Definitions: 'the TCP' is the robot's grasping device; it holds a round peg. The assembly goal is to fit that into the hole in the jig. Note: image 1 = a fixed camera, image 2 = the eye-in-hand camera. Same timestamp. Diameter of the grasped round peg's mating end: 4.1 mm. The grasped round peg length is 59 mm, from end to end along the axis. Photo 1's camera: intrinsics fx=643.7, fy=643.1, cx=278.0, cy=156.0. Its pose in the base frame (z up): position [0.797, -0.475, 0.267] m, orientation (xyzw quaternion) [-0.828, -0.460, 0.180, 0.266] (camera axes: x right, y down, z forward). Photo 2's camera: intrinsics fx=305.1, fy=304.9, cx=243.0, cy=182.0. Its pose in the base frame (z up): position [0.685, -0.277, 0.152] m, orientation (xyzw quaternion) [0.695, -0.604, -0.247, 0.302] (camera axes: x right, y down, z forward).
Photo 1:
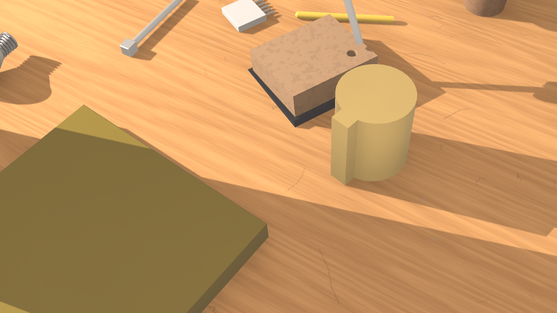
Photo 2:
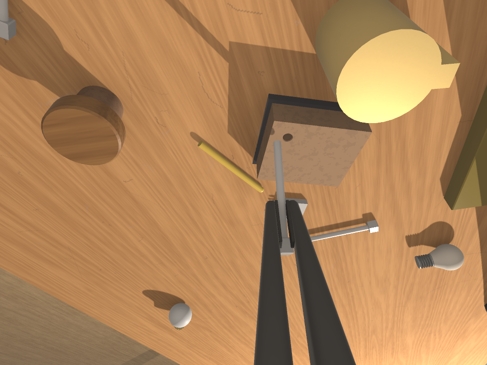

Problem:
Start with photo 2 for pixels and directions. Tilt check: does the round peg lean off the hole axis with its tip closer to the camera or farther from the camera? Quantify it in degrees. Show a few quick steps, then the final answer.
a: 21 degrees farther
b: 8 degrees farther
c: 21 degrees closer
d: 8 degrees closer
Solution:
If it were straight, the round peg would be seen about 43° from end-on
It's seen about 64° from end-on
Its rear end leans 64 - 43 = 21° farther from the camera, so its tip points closer to the camera
=> c
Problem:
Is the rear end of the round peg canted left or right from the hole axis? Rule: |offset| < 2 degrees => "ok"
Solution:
left
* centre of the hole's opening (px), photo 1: [352, 53]
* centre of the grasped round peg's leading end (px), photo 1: [359, 43]
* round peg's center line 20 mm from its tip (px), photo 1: [350, 9]
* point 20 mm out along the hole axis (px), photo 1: [351, 23]
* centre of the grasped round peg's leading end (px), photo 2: [277, 142]
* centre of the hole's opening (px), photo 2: [287, 137]
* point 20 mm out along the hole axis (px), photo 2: [291, 164]
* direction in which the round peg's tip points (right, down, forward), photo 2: [-0.03, -0.94, 0.33]
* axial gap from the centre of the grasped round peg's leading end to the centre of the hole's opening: 3.5 mm
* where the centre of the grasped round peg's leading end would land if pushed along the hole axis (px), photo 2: [276, 137]
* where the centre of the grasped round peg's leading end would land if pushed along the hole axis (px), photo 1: [359, 48]
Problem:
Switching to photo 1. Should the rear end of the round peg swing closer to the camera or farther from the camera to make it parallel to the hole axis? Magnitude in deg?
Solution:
closer, 14 degrees
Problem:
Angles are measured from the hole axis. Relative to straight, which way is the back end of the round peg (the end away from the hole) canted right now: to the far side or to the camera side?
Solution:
Far side
